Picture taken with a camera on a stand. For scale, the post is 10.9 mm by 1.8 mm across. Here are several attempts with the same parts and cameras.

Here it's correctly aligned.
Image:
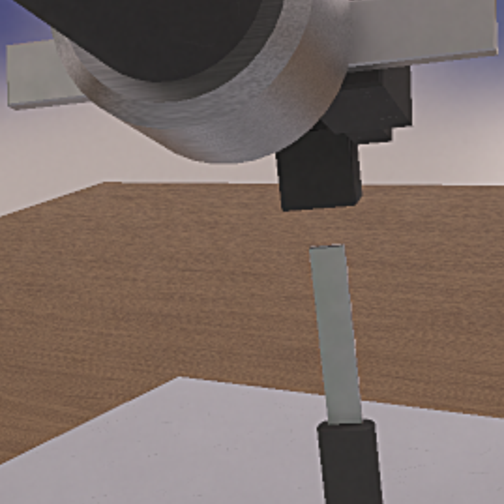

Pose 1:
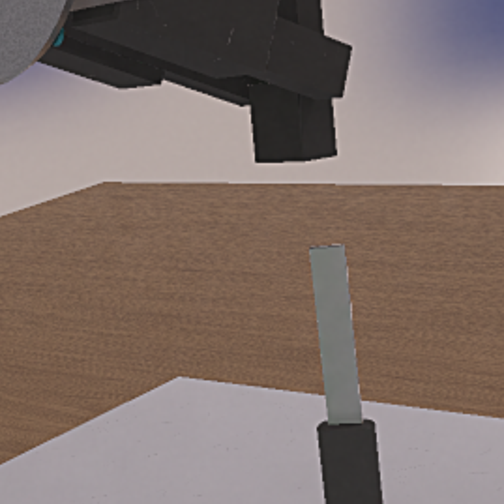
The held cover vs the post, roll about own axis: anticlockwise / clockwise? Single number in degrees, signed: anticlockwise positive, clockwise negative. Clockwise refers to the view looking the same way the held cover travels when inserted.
-37

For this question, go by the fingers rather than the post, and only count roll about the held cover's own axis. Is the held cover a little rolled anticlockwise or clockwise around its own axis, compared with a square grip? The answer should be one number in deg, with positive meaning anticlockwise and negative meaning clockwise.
0

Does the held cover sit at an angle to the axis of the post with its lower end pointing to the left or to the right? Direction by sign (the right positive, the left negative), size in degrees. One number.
-1

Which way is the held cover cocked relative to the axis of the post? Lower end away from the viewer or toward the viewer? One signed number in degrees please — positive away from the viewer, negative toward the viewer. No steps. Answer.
-6

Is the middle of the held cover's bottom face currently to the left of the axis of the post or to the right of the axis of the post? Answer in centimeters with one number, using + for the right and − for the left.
-0.64

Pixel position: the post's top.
(326, 245)

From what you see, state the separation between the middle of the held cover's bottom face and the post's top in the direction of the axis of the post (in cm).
2.81

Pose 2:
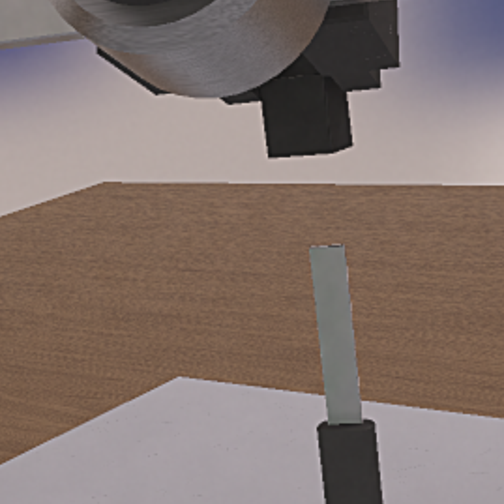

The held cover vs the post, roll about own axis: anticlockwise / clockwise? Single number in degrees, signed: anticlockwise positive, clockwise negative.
-18

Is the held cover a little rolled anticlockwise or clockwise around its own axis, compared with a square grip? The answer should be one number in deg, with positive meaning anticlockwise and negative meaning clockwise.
-18

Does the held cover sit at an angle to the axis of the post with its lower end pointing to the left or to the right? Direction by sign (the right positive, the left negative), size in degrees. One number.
1

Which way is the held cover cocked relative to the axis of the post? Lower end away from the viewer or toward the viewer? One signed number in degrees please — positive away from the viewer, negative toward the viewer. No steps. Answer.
-3

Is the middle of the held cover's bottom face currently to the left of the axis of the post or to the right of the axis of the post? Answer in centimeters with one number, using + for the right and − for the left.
-0.20

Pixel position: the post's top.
(326, 245)

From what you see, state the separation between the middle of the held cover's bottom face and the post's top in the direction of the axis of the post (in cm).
2.84

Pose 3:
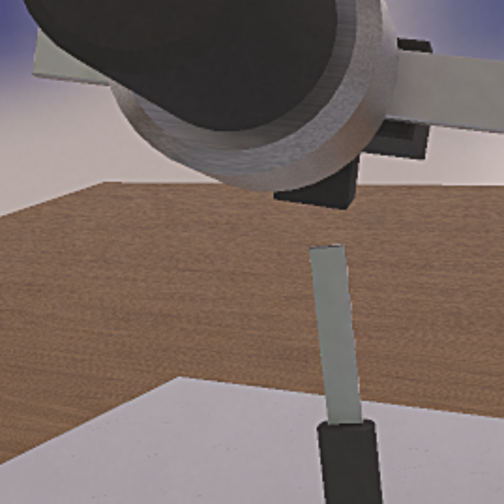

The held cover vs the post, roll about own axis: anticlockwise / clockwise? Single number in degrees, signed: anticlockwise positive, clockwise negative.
-3

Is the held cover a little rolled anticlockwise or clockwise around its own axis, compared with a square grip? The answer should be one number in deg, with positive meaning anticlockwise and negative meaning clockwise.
-3

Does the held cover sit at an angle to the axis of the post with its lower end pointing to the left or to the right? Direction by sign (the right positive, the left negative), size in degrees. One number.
-12

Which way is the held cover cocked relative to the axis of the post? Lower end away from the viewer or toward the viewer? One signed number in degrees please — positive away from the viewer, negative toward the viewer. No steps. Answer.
7

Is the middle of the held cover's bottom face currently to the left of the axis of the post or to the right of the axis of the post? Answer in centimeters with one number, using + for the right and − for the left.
-0.23

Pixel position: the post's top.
(326, 245)

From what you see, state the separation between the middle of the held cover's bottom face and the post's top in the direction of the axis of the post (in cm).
1.48

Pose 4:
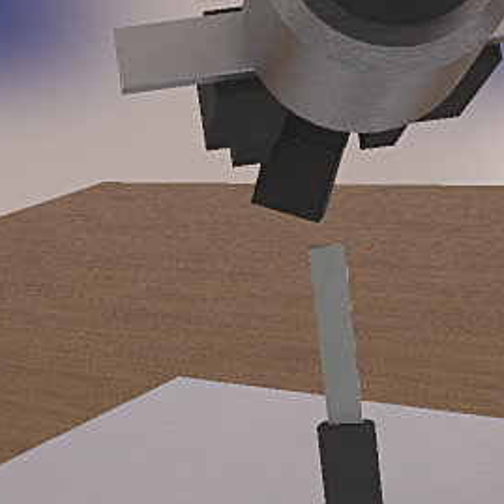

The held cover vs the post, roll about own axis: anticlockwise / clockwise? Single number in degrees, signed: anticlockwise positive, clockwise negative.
1

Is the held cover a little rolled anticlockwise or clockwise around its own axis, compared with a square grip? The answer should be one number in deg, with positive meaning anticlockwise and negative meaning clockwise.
-21

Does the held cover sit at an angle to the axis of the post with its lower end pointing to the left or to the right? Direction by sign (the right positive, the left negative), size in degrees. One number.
-21

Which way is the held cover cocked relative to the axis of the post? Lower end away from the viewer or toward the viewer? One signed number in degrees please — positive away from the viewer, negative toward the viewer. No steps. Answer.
5

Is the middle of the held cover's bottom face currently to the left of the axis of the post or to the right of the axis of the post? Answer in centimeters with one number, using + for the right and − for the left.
-1.06

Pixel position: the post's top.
(326, 245)

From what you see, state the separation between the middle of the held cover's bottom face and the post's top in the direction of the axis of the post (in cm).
0.87

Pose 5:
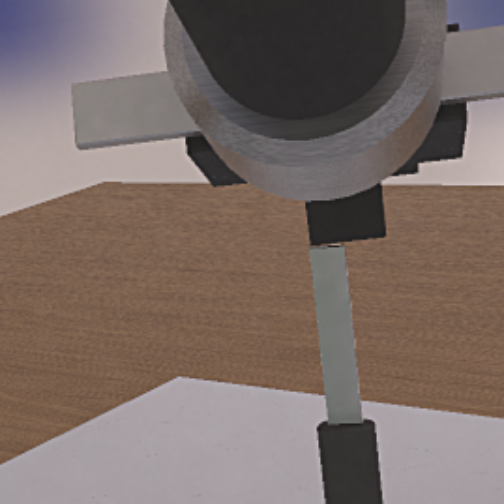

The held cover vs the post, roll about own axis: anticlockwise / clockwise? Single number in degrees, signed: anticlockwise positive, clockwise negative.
8

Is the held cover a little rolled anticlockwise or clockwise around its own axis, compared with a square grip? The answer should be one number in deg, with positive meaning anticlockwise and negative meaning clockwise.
0

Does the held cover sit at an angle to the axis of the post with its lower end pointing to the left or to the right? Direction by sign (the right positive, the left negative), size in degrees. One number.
1

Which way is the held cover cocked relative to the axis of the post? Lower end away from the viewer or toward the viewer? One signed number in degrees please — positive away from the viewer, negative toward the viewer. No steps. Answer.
0

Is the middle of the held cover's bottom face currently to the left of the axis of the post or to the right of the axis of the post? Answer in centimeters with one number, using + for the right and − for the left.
0.67

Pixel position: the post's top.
(326, 245)

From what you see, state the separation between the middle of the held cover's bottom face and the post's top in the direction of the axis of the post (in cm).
0.24

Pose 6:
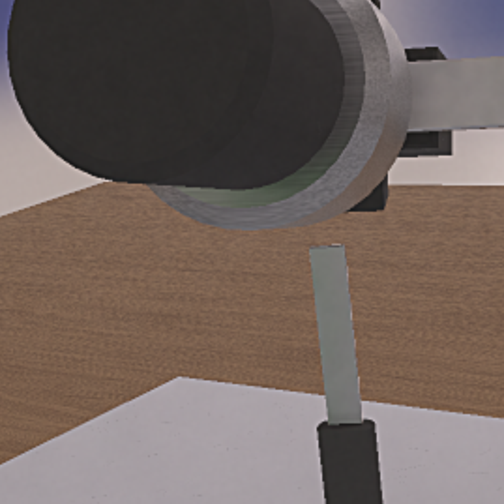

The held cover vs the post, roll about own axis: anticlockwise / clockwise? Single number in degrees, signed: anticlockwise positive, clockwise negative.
1

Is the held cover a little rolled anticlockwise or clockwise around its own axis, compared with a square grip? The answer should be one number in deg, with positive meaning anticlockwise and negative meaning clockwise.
0

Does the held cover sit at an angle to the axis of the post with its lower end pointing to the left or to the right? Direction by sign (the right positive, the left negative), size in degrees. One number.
-2

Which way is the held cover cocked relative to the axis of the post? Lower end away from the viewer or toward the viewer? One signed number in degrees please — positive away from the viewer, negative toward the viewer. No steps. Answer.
9

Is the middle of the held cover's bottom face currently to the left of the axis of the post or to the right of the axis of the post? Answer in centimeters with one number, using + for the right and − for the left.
0.78

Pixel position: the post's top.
(326, 245)

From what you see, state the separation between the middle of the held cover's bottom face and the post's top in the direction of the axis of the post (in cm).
1.22

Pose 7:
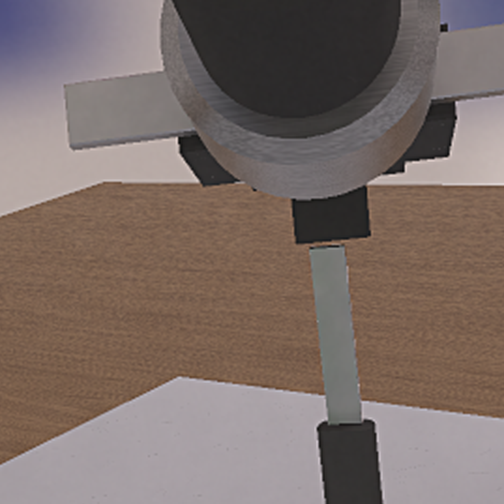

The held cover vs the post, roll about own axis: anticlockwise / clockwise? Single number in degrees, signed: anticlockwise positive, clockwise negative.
10

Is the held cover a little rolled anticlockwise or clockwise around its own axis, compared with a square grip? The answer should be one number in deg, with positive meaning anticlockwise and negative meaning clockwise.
0

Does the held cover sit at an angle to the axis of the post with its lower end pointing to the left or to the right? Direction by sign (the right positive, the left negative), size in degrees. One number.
-1

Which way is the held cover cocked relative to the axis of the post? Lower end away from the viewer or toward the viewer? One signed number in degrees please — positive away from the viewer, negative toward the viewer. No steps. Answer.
0

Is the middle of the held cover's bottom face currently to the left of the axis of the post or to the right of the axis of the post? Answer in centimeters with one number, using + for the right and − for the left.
0.22

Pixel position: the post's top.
(326, 245)

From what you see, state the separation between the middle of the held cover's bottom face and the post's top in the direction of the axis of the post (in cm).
0.23
